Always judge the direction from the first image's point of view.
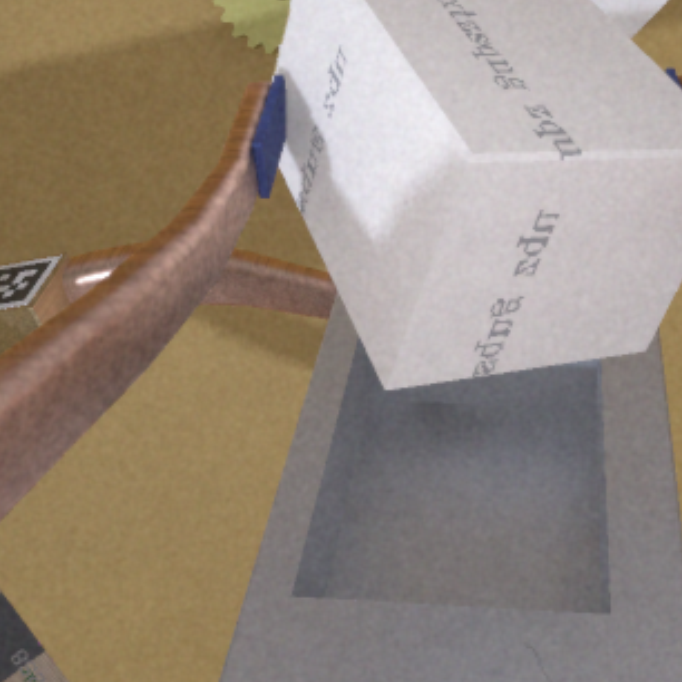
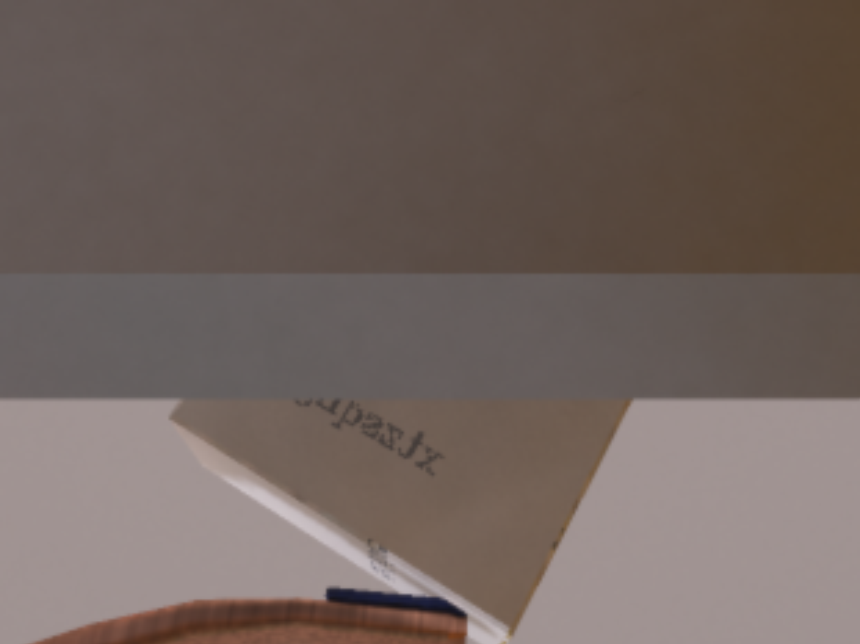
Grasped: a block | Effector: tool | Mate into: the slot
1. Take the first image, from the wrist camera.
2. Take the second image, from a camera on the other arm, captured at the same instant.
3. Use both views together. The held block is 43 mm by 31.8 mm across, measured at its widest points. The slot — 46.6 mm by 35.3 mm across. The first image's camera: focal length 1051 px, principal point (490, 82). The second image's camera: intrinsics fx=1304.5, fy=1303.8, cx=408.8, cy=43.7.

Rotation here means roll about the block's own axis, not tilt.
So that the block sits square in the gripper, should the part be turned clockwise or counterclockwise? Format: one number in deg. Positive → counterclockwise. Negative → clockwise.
-26

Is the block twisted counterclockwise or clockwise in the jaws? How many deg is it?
counterclockwise, 26°
